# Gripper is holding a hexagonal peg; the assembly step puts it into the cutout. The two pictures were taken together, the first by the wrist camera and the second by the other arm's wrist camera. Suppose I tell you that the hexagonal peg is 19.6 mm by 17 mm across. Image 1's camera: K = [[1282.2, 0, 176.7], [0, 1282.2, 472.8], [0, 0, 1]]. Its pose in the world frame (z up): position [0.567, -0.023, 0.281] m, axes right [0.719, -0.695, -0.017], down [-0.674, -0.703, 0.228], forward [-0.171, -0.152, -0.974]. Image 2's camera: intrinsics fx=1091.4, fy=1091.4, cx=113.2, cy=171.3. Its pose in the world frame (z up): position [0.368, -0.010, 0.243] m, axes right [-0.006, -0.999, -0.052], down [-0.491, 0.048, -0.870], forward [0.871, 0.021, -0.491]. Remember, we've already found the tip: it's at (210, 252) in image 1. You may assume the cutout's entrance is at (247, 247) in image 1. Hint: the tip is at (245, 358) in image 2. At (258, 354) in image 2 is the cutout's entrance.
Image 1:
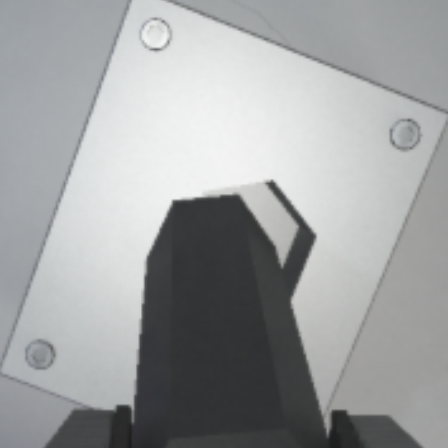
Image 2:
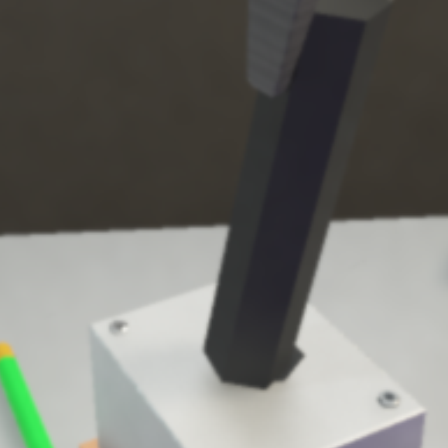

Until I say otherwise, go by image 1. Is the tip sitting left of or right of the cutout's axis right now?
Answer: left

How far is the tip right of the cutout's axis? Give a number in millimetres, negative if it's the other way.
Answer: -6

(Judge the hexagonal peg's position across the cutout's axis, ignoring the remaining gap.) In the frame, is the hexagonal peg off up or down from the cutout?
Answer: down

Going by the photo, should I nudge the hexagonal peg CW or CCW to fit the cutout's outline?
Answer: Nudge it 4° CCW.

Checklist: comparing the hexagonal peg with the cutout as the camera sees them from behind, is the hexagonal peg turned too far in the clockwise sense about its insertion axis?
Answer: Yes

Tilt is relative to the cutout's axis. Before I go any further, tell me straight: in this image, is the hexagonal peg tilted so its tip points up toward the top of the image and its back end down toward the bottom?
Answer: Yes

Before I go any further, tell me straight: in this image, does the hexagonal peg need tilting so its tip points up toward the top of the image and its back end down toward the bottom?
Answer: No
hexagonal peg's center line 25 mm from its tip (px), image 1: (215, 301)
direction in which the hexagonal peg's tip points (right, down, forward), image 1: [0.00, -0.41, 0.91]
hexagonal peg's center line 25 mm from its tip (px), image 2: (266, 275)
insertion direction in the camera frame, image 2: [0.05, 0.87, 0.49]
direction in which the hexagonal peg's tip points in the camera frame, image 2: [-0.10, 0.80, 0.59]
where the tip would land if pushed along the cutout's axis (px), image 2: (245, 367)
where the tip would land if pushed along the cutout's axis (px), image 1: (210, 251)
